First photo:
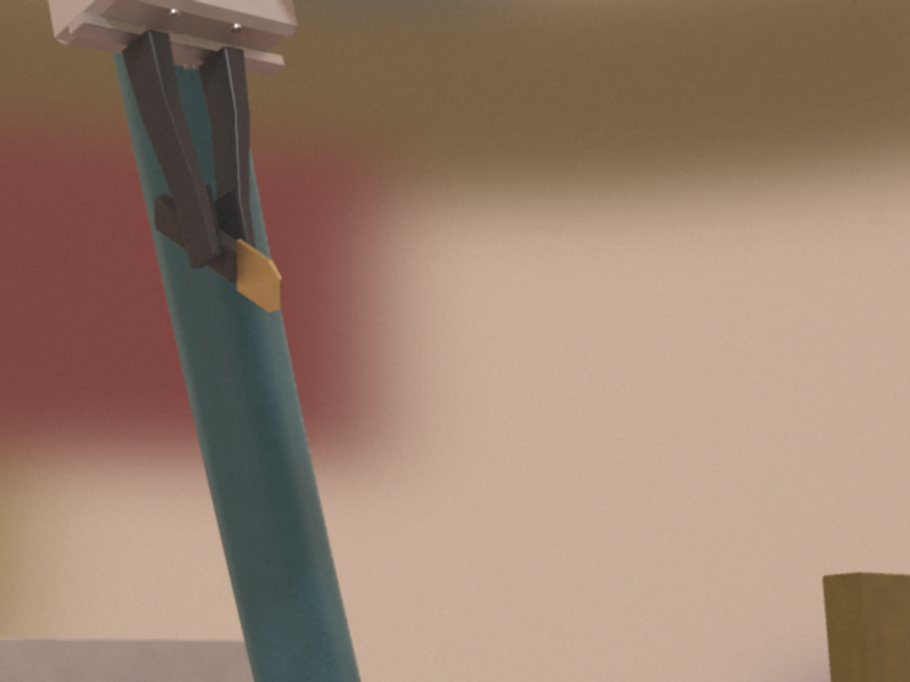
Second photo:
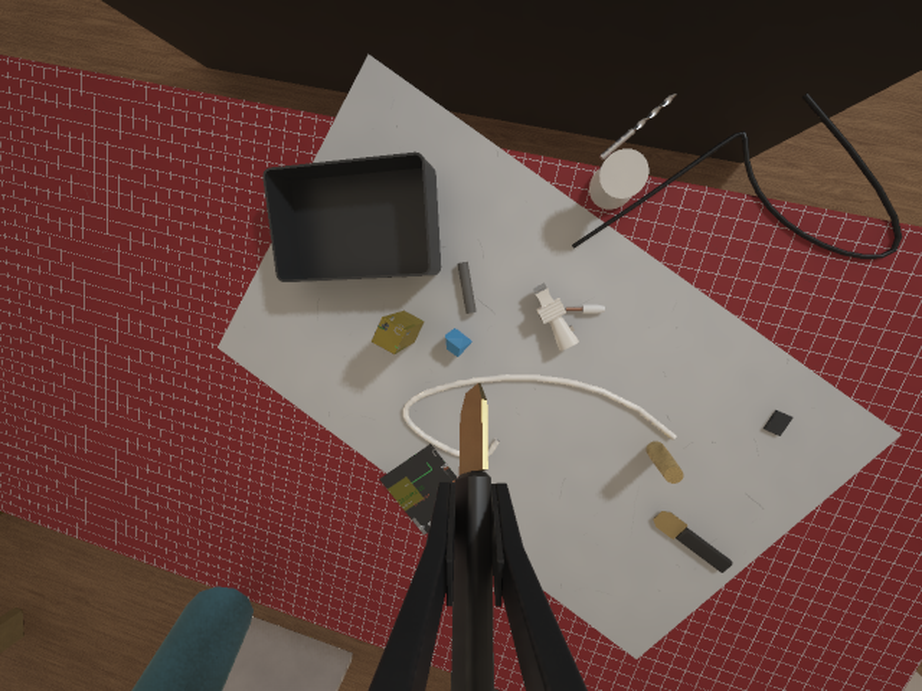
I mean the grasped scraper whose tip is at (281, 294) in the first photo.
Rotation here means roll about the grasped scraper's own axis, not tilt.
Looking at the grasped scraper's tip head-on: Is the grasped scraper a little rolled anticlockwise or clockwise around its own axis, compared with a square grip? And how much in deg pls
Anticlockwise, 19°
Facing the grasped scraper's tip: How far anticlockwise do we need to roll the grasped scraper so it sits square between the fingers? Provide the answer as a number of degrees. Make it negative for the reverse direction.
-19
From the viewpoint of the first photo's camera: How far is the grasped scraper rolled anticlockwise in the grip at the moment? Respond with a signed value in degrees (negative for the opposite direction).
19
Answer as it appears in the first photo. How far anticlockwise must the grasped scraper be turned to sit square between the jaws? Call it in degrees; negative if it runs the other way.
-19
